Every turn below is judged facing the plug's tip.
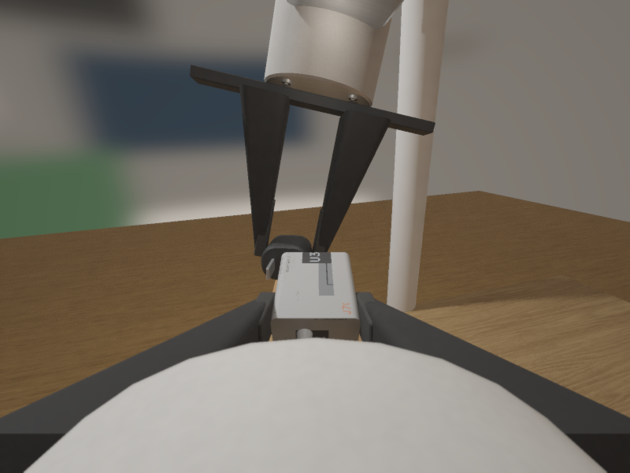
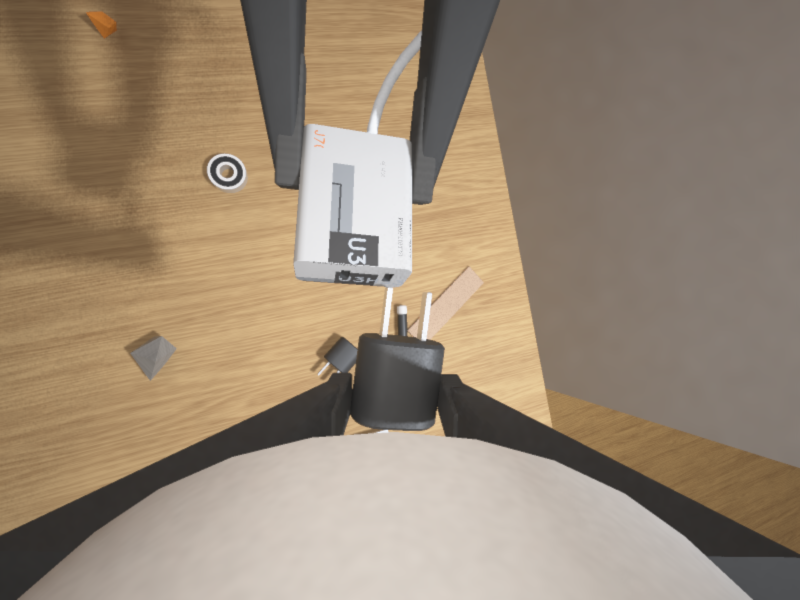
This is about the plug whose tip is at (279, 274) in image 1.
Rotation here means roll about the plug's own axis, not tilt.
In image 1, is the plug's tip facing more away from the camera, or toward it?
Toward
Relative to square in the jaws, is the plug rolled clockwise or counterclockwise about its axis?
Counterclockwise
